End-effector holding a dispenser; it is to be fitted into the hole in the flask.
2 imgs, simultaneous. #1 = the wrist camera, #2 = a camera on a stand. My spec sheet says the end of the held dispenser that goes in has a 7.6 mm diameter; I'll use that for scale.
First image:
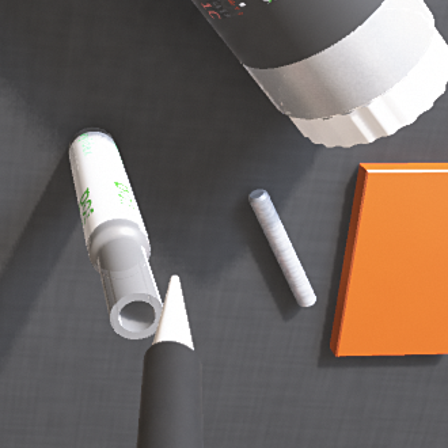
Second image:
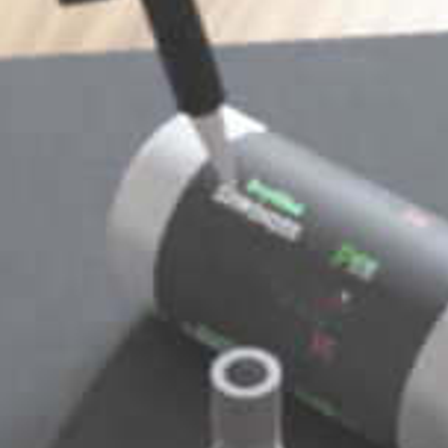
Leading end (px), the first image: (174, 278)
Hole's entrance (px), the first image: (137, 316)
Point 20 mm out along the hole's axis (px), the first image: (154, 378)
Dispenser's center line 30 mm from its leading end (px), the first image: (171, 393)
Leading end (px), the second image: (232, 191)
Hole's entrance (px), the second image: (246, 372)
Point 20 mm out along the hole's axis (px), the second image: (246, 296)
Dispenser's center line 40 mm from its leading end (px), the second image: (178, 31)
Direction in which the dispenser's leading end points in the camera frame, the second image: [0.28, 0.59, 0.75]
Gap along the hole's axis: 23 mm
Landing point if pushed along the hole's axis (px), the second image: (233, 279)
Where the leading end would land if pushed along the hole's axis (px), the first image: (151, 217)
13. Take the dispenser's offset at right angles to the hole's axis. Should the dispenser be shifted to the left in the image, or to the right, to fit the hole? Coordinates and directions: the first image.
It should be shifted to the left.
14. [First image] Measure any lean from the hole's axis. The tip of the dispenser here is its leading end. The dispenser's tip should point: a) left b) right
a
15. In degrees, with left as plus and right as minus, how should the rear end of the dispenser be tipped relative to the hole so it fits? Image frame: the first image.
-14°
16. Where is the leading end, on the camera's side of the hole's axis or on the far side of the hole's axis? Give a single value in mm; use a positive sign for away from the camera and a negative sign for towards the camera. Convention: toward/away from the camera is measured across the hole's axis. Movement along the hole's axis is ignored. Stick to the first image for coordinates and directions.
-25
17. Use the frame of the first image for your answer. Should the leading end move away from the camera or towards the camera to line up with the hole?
Away
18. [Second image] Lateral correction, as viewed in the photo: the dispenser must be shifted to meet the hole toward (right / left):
Right
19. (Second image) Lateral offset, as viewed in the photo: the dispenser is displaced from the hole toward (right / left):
Left
